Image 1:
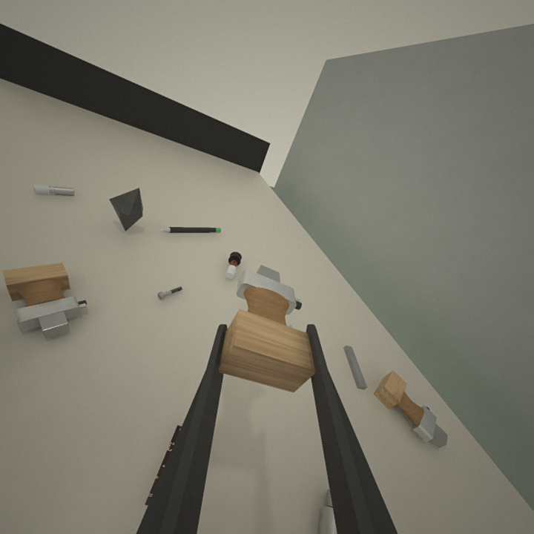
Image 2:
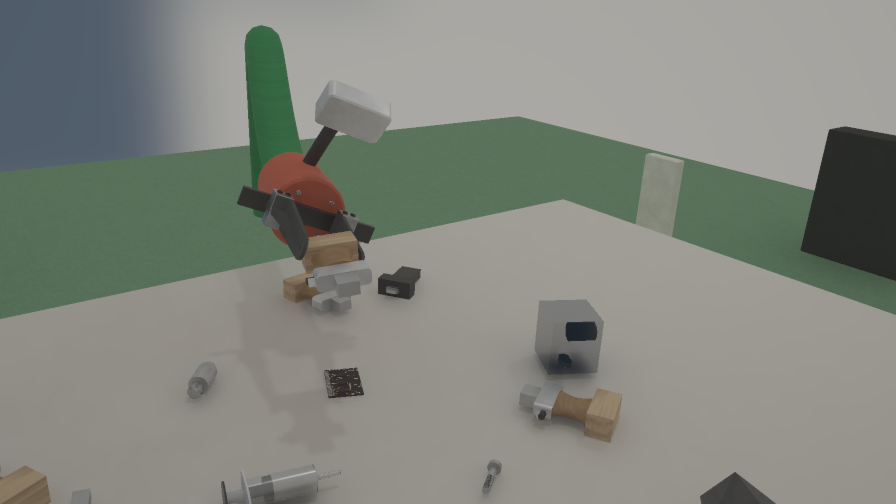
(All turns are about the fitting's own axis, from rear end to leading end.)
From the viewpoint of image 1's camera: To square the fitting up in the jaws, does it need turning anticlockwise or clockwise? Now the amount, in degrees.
Anticlockwise, 27 degrees

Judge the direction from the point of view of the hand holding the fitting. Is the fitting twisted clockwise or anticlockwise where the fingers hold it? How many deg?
Clockwise, 27 degrees
